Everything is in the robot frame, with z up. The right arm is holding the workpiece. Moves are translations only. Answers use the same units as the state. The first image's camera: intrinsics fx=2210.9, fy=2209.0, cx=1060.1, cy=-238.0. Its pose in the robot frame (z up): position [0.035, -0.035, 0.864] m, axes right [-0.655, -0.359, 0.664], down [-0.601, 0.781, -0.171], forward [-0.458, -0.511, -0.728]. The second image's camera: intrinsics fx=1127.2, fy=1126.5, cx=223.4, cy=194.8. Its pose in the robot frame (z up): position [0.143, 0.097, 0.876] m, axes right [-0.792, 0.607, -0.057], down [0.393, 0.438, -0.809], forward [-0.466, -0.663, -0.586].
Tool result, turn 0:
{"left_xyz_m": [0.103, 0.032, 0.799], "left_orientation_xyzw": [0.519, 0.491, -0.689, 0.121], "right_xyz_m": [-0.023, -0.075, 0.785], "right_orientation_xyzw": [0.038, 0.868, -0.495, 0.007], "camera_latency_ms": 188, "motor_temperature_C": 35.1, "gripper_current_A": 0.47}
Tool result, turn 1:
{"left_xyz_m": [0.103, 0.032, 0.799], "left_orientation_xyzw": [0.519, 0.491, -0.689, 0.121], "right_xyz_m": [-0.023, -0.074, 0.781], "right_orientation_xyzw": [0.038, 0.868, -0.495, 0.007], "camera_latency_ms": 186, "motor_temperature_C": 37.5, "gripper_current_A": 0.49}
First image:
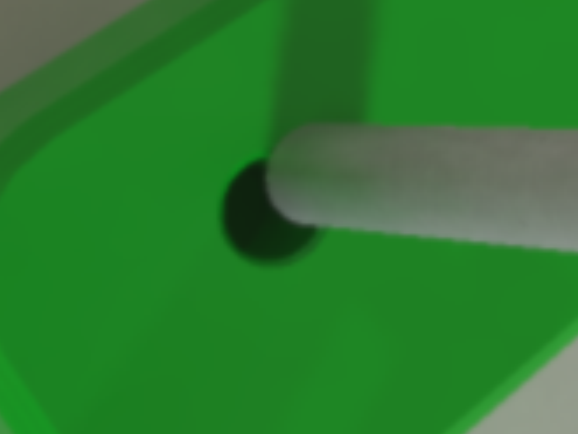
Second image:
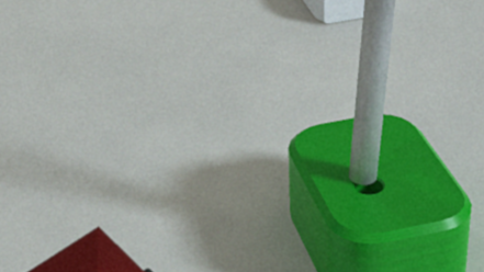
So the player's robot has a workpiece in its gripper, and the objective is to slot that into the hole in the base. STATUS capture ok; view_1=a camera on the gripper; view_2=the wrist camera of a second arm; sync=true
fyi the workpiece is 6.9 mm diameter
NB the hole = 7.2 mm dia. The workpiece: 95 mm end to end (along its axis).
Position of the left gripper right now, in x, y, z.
[0.103, 0.032, 0.799]
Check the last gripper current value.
0.49 A
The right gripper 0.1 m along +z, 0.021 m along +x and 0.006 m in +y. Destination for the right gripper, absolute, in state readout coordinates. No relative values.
[-0.002, -0.068, 0.881]
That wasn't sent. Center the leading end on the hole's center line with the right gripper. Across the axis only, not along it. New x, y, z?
[-0.022, -0.071, 0.781]
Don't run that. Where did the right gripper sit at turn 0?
[-0.023, -0.075, 0.785]
